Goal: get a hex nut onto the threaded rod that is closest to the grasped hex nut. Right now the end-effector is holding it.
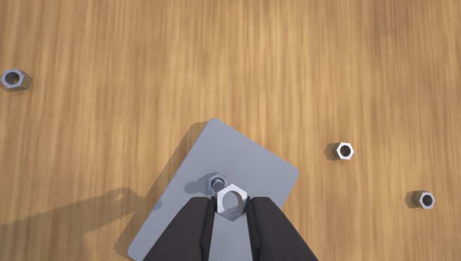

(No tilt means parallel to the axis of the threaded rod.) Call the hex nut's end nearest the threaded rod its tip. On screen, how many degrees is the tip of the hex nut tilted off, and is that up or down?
15°, down

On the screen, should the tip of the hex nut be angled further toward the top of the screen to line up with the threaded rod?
Yes

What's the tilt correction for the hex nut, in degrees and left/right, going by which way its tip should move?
10° right

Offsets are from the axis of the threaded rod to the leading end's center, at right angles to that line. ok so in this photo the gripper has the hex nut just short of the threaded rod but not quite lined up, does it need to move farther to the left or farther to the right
farther to the left

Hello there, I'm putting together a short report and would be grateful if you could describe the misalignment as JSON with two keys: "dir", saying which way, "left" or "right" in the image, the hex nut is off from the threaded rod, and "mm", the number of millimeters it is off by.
{"dir": "right", "mm": 2.1}

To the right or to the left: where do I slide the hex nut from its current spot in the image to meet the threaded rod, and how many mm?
To the left, 2.1 mm
